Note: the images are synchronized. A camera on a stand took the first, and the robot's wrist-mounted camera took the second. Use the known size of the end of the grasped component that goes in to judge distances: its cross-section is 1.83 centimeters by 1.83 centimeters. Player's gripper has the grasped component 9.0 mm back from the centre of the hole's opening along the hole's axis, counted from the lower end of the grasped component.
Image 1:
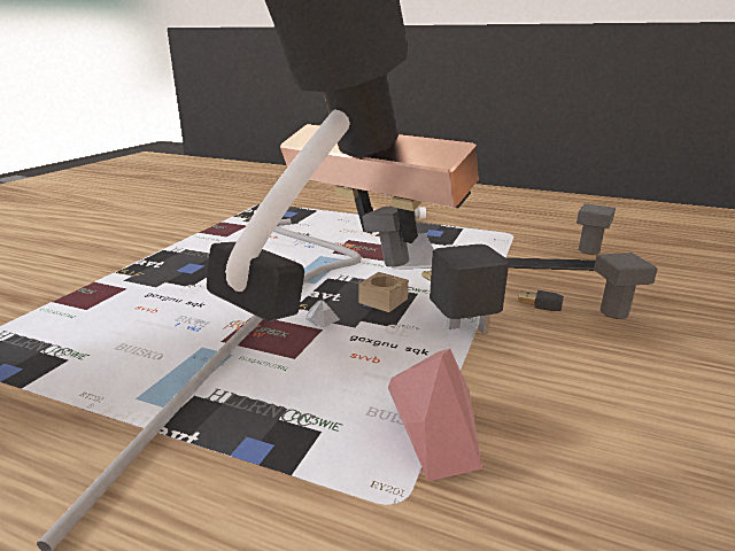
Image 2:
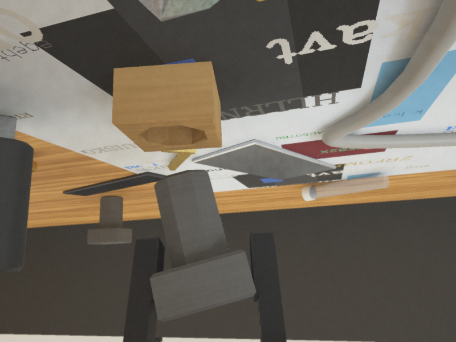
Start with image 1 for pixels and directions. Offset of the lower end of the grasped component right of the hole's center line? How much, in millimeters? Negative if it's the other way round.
+9.4

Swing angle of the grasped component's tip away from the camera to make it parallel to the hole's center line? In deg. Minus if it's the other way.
+6

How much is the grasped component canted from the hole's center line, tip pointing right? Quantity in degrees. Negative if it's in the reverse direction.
+11

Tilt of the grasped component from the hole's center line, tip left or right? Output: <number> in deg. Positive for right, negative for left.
+11

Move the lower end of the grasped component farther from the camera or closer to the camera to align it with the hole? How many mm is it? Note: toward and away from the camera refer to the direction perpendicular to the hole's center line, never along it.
13.6 mm closer

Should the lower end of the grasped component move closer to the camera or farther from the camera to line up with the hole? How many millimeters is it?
13.6 mm closer

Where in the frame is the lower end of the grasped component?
[397, 263]

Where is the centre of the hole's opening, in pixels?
[383, 281]

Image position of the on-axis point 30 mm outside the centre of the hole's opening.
[384, 243]

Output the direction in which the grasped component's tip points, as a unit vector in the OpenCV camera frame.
[0.18, 0.94, 0.30]

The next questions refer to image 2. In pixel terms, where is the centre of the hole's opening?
[174, 137]

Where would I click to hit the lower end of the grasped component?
[182, 178]

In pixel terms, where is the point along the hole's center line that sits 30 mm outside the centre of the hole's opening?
[174, 239]

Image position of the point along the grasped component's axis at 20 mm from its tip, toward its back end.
[195, 235]

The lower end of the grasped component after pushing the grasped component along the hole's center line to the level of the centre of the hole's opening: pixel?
[181, 152]

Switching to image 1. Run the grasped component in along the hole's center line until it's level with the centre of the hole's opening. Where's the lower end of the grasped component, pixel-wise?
[396, 274]

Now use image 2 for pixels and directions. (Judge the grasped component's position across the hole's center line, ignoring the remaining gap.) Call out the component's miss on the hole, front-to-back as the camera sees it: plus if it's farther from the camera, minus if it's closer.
+16.4 mm

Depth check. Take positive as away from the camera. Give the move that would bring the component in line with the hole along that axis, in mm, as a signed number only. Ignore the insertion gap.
-16.4

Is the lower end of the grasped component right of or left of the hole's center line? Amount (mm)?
2.4 mm right

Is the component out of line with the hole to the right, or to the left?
right
